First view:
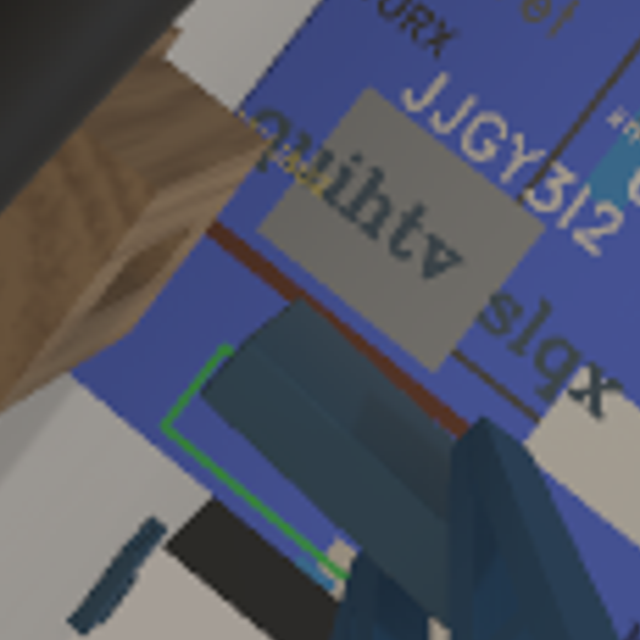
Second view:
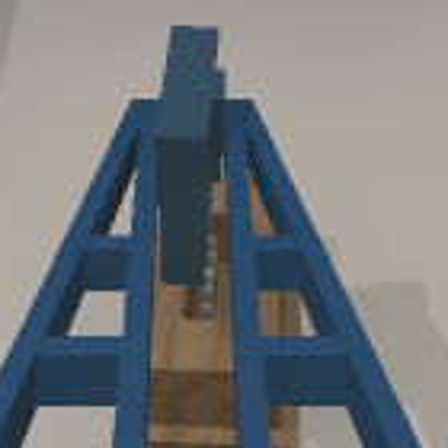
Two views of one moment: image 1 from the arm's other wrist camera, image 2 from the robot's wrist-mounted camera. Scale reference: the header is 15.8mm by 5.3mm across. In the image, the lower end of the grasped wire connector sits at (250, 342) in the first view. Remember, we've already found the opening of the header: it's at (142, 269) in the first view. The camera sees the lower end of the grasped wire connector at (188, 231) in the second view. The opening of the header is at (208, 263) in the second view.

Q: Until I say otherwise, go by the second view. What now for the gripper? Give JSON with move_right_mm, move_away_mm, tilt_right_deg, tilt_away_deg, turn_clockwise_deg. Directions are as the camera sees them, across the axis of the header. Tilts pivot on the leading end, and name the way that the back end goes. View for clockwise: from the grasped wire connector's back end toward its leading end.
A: {"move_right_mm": 2.1, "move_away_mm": 2.3, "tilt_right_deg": -4, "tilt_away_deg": 0, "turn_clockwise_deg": 0}
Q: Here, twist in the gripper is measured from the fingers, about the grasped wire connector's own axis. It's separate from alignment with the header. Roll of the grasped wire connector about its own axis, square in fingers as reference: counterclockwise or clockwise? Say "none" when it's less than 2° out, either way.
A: clockwise
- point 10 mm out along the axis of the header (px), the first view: (256, 362)
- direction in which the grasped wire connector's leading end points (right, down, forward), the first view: [-0.74, -0.66, 0.13]
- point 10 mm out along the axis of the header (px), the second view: (203, 208)
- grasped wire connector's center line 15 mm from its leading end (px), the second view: (188, 141)
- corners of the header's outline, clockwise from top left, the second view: (193, 211), (233, 212), (225, 320), (181, 319)
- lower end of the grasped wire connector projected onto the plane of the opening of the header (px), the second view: (193, 281)
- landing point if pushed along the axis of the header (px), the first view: (145, 256)
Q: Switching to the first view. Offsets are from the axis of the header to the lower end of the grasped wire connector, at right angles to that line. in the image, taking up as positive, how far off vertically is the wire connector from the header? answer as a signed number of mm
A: +0.8 mm
